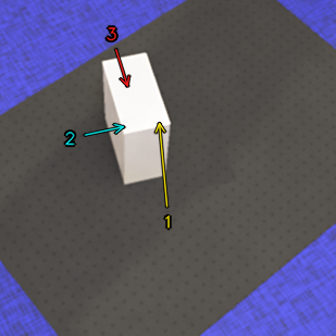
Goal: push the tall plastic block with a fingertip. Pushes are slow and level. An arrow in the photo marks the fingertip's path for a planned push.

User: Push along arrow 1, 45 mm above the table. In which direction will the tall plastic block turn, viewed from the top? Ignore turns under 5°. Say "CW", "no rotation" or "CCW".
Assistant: CCW

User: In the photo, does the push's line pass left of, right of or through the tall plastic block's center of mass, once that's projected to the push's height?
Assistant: Right of it

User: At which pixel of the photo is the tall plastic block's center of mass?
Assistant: (134, 120)

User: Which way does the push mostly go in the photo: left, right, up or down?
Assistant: up
